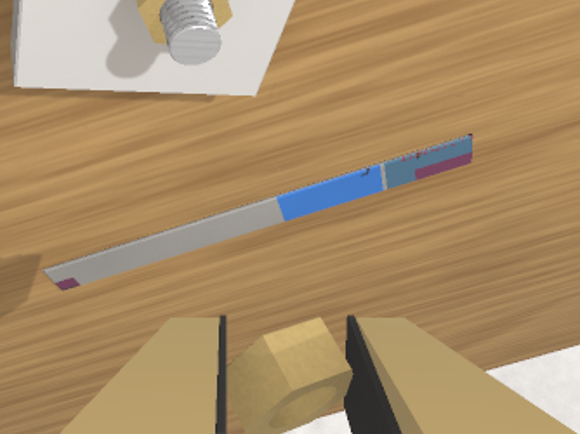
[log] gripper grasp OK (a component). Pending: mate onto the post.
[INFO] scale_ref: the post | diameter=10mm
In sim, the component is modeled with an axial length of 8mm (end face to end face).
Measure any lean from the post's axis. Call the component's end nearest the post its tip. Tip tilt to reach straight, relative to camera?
3° away from the camera.
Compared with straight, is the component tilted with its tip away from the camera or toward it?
It's tilted with its tip toward the camera.
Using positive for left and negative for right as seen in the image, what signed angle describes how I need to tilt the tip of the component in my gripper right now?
-13°
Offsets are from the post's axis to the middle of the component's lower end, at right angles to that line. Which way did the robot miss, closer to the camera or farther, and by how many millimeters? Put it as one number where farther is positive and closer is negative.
+3.1 mm
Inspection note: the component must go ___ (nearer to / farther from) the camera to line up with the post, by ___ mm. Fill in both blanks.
Nearer to, 3.1 mm
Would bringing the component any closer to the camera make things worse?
No
